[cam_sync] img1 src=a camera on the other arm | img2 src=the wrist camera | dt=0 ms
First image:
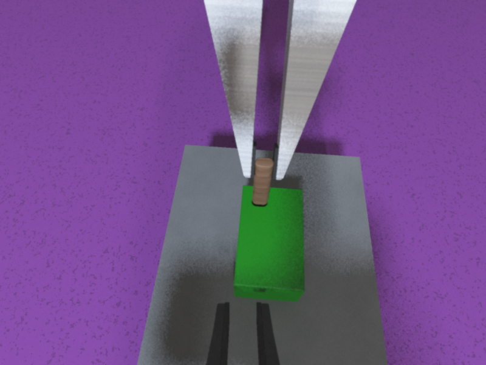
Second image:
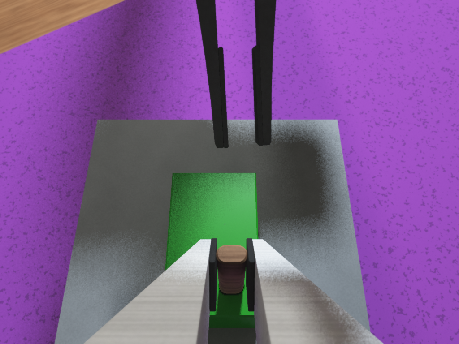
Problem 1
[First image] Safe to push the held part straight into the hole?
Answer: Yes. It's lined up and straight, so push it straight in.

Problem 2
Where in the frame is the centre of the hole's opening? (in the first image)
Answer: (259, 201)

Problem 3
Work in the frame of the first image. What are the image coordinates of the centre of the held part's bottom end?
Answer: (259, 200)

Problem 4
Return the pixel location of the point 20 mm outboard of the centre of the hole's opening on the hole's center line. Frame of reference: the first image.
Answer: (261, 183)

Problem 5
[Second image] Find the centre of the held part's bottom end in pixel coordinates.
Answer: (231, 285)

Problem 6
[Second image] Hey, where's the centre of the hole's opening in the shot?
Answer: (231, 286)

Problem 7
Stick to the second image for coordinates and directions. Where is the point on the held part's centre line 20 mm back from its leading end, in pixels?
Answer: (231, 271)

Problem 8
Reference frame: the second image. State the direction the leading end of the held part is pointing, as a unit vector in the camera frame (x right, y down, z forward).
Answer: [0.00, 0.48, 0.88]

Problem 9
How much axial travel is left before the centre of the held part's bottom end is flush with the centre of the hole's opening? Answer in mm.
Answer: 1.3 mm

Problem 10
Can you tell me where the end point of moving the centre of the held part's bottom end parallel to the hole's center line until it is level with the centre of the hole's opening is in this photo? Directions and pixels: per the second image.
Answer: (231, 286)

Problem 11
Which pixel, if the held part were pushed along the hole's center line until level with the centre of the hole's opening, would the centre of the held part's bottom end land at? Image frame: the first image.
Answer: (259, 201)
